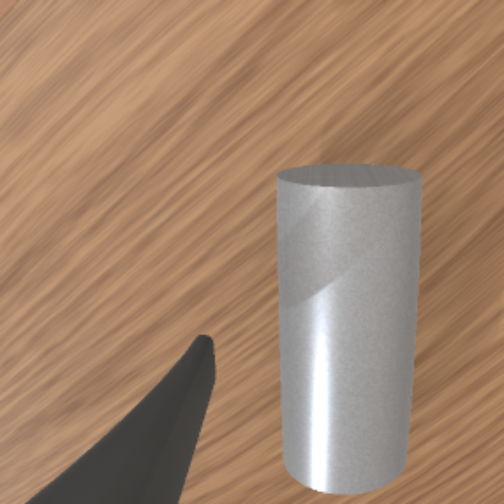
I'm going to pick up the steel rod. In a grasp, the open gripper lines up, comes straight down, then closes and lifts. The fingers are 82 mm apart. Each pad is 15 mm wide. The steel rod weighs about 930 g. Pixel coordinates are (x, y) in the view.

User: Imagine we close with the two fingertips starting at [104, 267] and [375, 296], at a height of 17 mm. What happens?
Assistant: A finger hits the steel rod on the way in.
